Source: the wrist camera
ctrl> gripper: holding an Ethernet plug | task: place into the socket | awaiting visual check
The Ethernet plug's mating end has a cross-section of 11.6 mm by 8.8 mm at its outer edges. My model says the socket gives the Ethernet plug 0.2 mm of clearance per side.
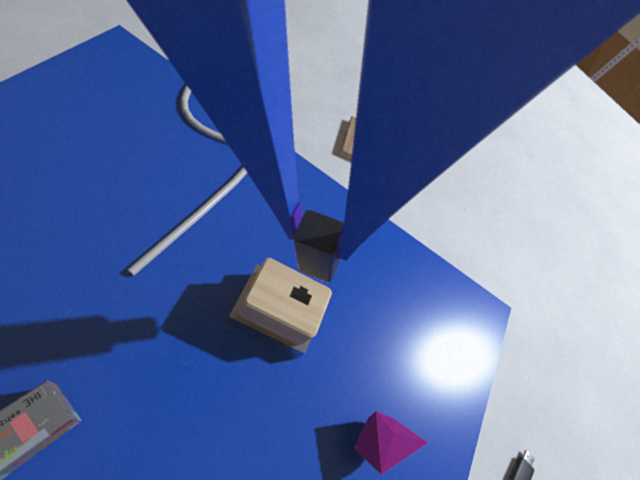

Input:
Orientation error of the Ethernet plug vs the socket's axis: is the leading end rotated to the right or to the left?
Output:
right
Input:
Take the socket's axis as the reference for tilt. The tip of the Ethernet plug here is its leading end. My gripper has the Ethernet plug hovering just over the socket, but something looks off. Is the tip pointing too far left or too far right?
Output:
Too far right.
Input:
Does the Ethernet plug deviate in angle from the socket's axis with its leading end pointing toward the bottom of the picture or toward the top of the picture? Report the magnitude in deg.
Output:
up, 6 degrees
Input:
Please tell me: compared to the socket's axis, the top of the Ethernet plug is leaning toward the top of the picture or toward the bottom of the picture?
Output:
down
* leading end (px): (319,273)
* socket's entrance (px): (300,295)
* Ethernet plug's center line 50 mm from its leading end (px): (319,234)
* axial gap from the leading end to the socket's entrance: 32 mm
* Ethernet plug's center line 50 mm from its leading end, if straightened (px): (363,225)
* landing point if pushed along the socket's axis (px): (300,294)
